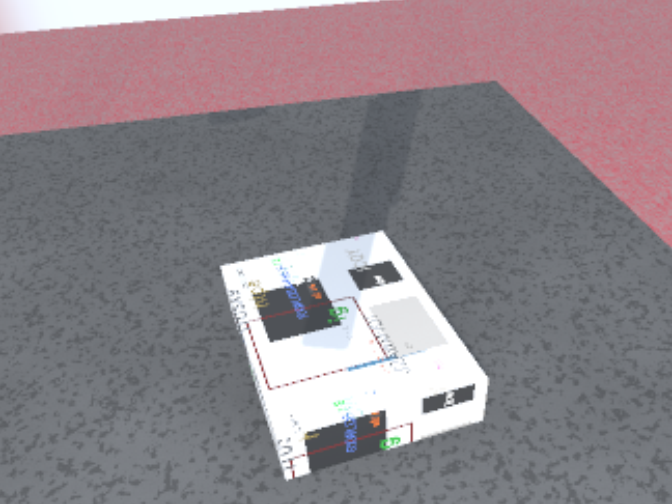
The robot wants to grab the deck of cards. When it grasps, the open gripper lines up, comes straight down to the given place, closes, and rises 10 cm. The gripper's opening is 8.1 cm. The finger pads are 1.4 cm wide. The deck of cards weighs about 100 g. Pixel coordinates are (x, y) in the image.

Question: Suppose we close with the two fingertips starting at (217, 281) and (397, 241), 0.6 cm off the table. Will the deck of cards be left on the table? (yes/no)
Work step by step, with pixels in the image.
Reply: Way in: clear.
Between the pads: nothing. They close 0.2 cm to the side of it.
Answer: yes
